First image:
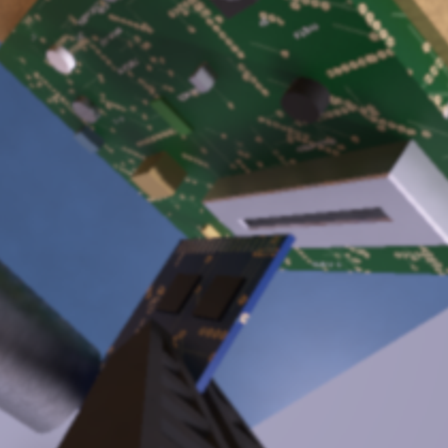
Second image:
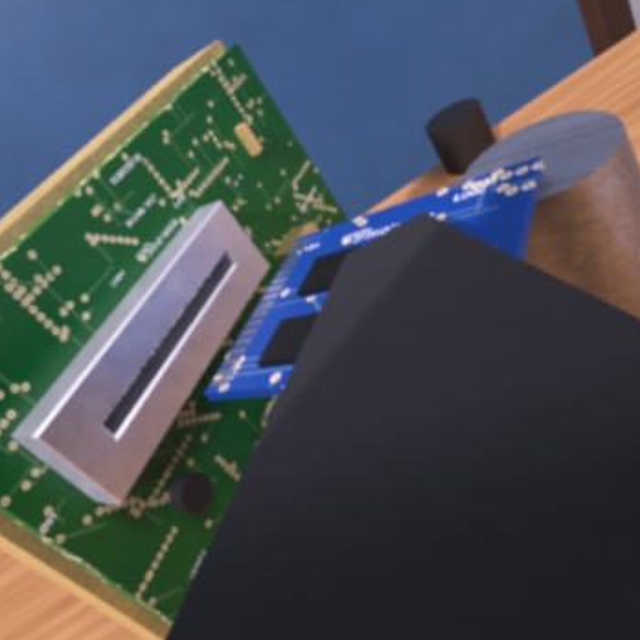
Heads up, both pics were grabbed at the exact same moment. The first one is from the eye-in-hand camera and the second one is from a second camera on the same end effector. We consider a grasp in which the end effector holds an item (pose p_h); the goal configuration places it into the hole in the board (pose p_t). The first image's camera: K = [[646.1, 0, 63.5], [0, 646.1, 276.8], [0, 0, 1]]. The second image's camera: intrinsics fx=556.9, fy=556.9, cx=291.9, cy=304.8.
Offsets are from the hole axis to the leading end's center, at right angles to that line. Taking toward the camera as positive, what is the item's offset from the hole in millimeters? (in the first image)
-5 mm

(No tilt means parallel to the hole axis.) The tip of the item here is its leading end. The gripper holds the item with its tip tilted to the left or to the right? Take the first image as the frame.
The tip is tilted to the left.

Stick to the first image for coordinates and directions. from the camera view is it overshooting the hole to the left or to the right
to the left

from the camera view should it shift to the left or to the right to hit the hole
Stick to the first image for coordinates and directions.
to the right
